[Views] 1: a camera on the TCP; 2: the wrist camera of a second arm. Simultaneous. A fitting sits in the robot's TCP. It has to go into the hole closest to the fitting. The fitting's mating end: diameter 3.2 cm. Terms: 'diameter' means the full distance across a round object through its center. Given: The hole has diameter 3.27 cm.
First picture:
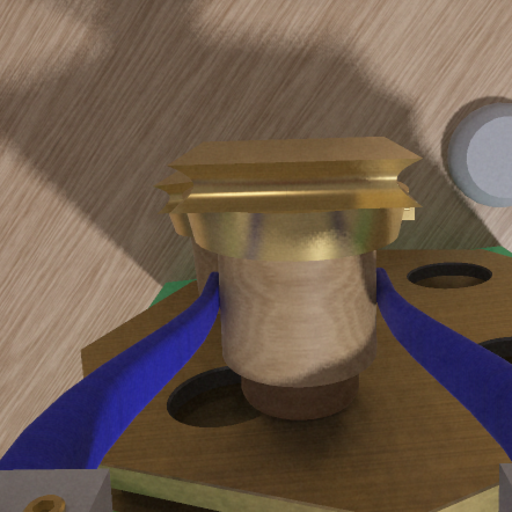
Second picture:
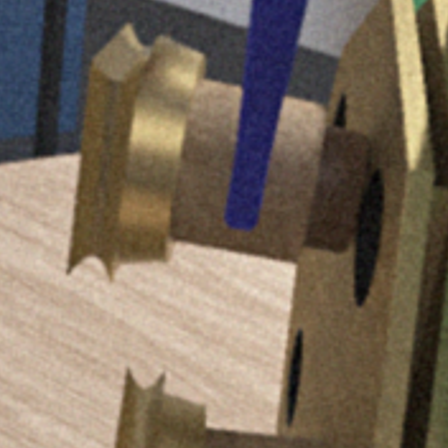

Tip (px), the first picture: x=300, y=387
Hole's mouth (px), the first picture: x=227, y=392
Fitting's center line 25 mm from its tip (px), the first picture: x=297, y=300
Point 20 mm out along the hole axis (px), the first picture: x=218, y=324
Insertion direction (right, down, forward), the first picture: [0.12, 0.99, 0.11]
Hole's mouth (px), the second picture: x=368, y=238
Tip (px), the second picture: x=355, y=194
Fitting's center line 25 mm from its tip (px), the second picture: x=260, y=175
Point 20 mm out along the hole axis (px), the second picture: x=287, y=226
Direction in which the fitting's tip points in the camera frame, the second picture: [0.97, 0.18, 0.14]
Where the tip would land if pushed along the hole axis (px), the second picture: x=361, y=195
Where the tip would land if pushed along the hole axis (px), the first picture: x=301, y=393

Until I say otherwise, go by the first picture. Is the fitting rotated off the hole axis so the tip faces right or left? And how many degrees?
5 deg left

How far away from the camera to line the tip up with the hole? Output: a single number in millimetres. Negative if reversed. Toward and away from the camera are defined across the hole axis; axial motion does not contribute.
6.7

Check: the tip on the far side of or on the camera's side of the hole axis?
Camera's side

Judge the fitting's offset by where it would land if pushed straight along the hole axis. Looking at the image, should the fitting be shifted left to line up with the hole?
Yes

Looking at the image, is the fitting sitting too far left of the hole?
No

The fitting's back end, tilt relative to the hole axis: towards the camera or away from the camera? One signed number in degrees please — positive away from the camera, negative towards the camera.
-2

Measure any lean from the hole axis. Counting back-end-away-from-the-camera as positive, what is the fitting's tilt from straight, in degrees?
-2 degrees
